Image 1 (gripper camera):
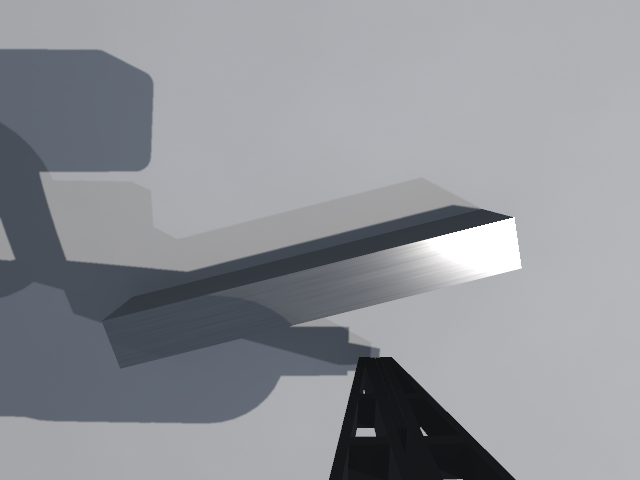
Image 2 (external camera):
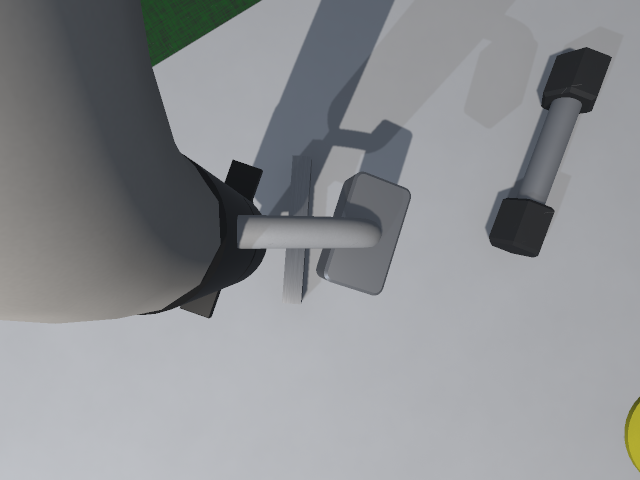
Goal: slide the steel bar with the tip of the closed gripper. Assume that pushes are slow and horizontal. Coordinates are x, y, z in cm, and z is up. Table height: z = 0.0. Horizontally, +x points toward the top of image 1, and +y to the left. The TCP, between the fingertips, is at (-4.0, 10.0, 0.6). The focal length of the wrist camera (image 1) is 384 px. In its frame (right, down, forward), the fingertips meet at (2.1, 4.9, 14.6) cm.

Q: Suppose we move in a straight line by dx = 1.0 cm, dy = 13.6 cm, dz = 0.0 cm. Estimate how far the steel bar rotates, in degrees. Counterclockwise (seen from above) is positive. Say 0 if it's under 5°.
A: 0
